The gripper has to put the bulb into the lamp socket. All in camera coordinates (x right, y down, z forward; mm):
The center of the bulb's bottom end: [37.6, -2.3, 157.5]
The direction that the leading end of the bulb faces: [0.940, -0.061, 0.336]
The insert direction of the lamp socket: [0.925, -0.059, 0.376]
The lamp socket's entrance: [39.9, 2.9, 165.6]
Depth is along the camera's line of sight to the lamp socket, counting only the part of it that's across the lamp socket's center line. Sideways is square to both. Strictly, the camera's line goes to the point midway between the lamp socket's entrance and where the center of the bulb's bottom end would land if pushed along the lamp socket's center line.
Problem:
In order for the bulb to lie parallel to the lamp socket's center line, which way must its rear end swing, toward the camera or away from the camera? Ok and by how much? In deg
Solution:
2° toward
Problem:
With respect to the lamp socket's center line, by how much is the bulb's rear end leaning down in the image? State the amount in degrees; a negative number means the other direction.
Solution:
0
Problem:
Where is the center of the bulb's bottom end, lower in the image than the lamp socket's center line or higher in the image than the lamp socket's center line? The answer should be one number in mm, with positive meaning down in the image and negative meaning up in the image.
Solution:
-5.2
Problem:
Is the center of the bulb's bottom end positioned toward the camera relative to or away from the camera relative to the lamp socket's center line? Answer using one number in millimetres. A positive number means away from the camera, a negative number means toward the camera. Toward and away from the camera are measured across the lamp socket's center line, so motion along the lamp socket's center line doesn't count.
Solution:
-6.9
